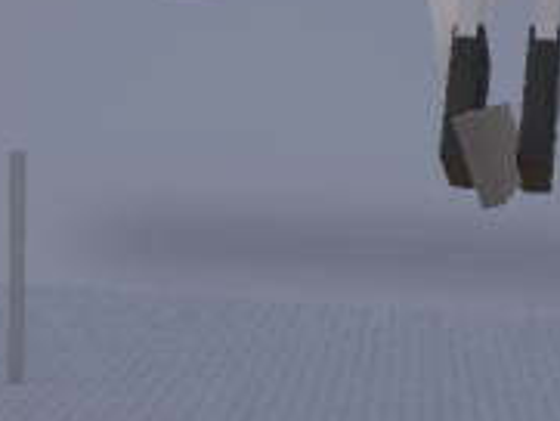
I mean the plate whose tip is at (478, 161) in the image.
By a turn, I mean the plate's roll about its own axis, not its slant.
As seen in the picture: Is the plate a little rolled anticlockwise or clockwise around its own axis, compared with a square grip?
Anticlockwise
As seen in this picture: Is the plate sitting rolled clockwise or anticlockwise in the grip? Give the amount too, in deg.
Anticlockwise, 22 degrees
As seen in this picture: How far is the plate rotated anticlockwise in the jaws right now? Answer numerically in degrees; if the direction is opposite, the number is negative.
22
